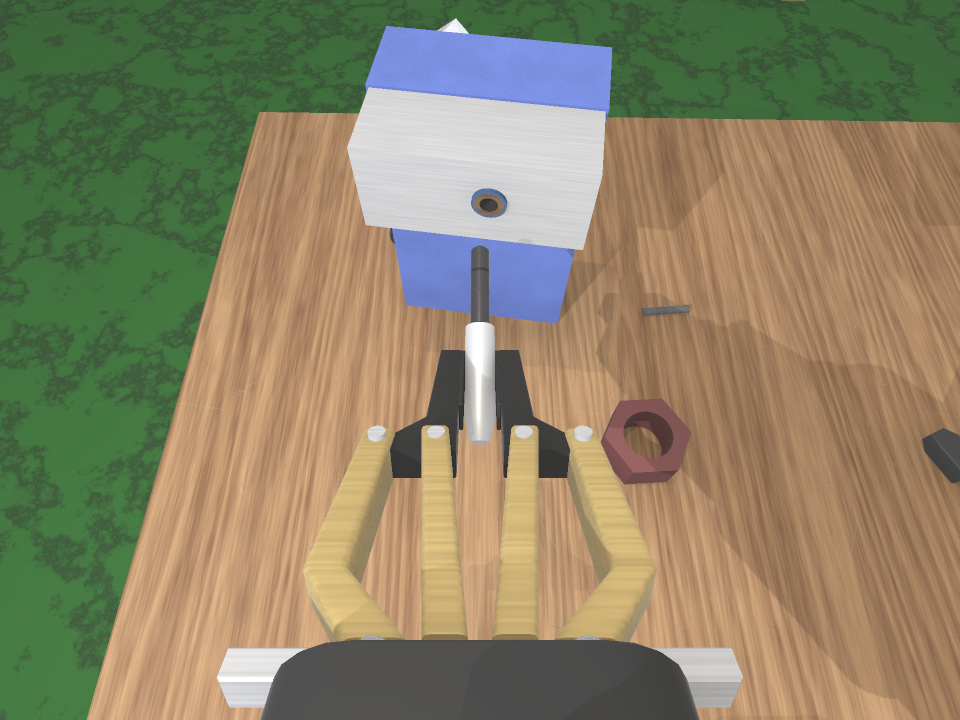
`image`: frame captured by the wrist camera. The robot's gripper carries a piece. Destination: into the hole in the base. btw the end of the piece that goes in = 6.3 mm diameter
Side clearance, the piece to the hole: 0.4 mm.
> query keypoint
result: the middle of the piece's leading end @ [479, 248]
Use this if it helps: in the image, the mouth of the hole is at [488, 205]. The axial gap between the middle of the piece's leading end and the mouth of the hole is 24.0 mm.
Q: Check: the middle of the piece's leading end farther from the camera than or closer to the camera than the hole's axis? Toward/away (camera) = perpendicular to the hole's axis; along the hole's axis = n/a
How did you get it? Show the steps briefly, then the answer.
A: Tip at [479, 248], hole at [488, 205]
Gap along the axis ≈ 24.0 mm
Pushed straight in, it lands at [489, 198]
Its miss has a component of 6.8 px closer to the camera
Scale that way ≈ 1.91 px/mm
Offset = 6.8 / 1.91 = 3.6 mm
Answer: closer
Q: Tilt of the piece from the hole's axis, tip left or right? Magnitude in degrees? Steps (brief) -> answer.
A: Tip at [479, 248]
50 mm back along its center line: [479, 385]
If it were straight, that would be at [457, 375]
The difference has a component of 24.2 px right
At about 3.18 px/mm, that's 24.2 / 3.18 = 7.6 mm
Its rear end leans asin(7.6 / 50) = 9° that way, so its tip points left
Answer: left, 9°
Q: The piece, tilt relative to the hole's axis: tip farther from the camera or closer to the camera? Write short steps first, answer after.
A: If it were straight, the piece would be seen about 51° from end-on
It's seen about 59° from end-on
Its rear end leans 59 - 51 = 8° farther from the camera, so its tip points closer to the camera
Answer: closer
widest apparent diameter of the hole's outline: 19 px
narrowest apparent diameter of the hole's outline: 13 px
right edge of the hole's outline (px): [498, 206]
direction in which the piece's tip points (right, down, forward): [0.00, -0.94, 0.34]
